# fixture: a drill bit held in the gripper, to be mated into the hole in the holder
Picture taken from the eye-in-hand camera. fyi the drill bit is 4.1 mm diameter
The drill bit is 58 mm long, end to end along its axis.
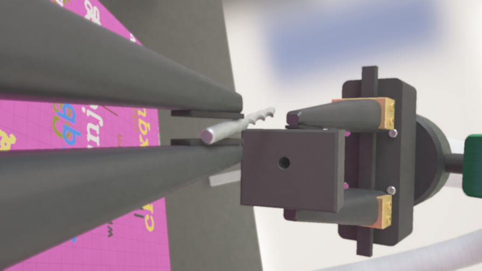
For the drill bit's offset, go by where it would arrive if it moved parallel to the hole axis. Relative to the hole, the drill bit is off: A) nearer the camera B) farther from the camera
B

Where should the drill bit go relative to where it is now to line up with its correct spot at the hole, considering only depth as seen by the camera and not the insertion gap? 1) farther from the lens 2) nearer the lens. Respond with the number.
2

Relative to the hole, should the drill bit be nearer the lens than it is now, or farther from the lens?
Nearer

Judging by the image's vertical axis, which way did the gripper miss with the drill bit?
Up

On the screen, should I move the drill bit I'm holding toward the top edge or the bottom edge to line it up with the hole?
bottom

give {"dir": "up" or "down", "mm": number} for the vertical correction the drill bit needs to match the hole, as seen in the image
{"dir": "down", "mm": 19.5}

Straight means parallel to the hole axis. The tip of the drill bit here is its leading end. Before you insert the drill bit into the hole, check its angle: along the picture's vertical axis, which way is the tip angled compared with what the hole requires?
Up

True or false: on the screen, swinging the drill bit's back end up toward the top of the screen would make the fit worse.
False
